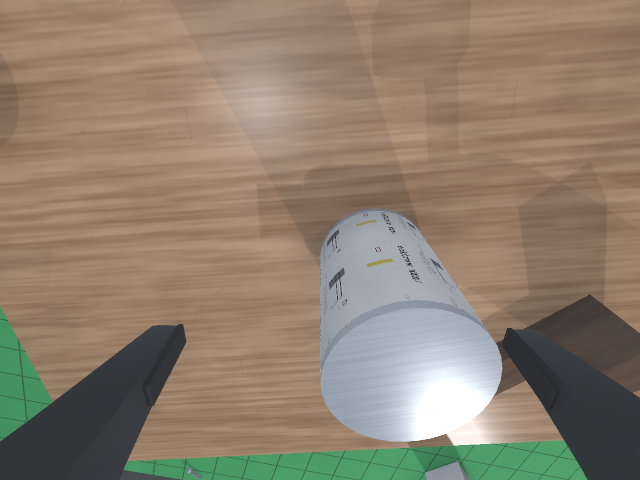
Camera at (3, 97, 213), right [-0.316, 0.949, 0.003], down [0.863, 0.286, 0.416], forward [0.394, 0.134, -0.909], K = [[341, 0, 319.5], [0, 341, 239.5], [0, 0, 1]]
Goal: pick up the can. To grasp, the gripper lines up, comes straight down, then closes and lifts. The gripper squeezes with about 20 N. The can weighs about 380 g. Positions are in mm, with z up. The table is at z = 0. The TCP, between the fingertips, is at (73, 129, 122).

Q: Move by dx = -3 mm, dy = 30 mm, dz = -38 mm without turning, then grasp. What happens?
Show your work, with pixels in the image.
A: Open fingertips: (285, 288) and (524, 292)
Their height above the table: 84 mm
Way in: clear.
The fingers overlap it by 26 mm from their tips.
They meet a corner or a slope.
That's too steep for friction to hold.
Answer: It slips out of the fingers as they lift.

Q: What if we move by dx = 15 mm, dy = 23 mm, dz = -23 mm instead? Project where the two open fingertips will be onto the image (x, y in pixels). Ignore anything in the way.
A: (252, 337) and (505, 340)

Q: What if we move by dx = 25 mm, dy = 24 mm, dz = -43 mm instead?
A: (257, 324) and (476, 327)

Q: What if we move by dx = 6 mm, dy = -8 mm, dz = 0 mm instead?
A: (160, 340) and (475, 343)

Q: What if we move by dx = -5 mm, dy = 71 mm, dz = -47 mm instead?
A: (369, 297) and (589, 300)
